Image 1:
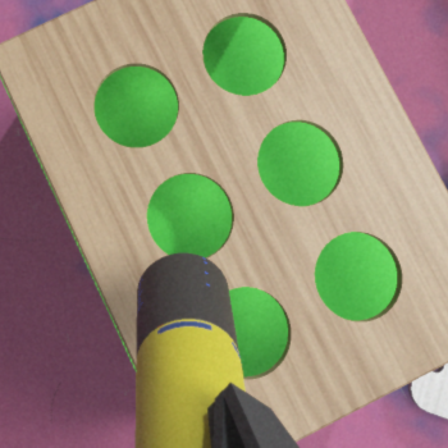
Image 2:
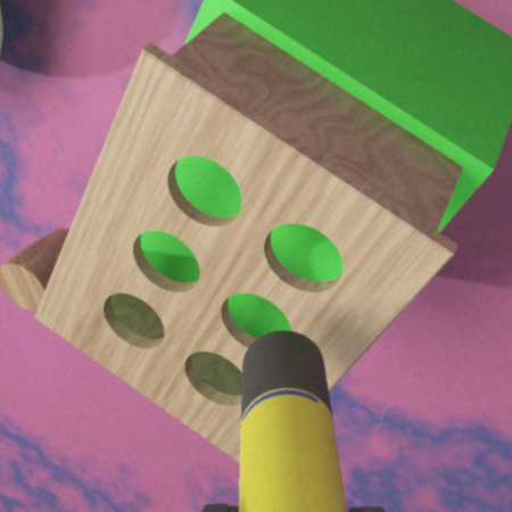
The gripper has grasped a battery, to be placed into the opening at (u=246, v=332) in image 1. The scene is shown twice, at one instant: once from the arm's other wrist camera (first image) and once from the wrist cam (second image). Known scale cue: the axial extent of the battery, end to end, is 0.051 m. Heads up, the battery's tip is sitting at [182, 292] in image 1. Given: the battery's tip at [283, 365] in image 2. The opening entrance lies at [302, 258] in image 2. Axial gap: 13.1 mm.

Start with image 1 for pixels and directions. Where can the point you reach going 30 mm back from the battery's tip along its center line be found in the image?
[192, 420]

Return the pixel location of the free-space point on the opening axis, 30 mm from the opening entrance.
[278, 354]

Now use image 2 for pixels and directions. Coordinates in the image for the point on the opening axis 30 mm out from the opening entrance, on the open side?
[232, 374]

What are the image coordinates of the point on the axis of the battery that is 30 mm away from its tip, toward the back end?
[290, 477]

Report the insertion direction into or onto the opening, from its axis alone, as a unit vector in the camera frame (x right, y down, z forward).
[0.42, -0.50, 0.76]

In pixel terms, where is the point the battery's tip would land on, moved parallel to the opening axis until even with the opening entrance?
[309, 318]

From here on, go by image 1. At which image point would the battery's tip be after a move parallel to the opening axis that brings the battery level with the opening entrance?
[176, 288]

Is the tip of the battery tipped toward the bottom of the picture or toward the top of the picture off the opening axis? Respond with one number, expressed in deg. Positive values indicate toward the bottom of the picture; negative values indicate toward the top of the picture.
-28

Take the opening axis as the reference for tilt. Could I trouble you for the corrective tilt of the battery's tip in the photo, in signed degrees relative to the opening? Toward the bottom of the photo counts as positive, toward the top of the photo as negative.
+28°

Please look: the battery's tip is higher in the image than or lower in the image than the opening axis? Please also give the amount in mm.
Higher, 7 mm

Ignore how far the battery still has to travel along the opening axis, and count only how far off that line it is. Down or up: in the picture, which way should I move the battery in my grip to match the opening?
down

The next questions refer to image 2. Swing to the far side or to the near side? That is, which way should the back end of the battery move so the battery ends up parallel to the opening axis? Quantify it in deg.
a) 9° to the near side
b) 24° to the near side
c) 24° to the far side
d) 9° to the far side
c

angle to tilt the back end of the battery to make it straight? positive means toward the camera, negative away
-24°
